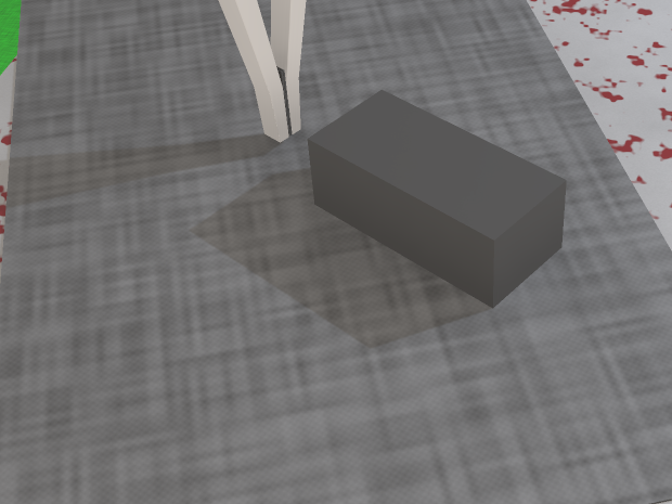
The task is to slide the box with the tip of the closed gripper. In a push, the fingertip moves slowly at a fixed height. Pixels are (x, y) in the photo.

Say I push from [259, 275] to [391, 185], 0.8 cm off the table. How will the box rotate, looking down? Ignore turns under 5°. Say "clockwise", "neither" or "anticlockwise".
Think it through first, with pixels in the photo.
In the photo, it goes mostly right.
The center of mass is at [434, 192]. Projected to the push's height, it's at [434, 210].
The push's line passes above the center of mass.
Pushing right, above the center of mass, turns it clockwise.
Answer: clockwise
